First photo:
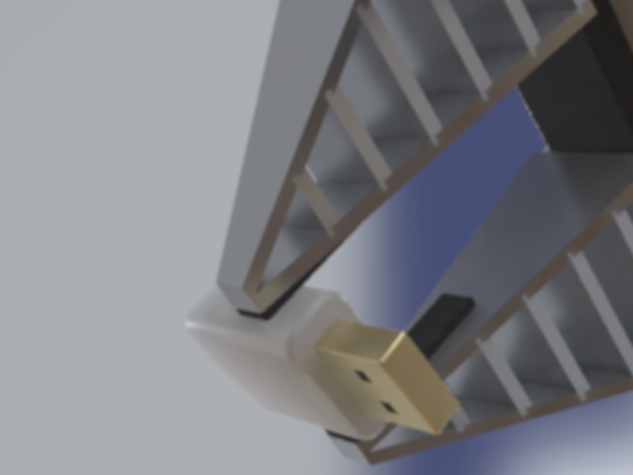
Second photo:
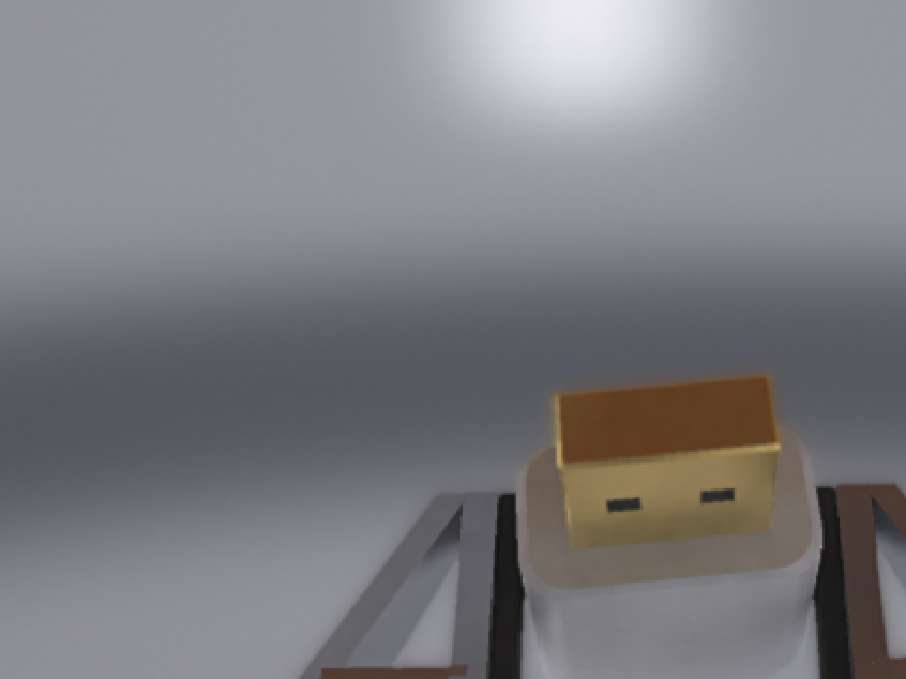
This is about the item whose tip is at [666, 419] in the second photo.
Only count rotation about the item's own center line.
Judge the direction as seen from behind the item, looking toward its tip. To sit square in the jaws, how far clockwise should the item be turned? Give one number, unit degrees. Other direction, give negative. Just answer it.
-5
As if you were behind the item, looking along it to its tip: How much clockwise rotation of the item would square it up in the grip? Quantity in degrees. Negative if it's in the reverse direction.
-5
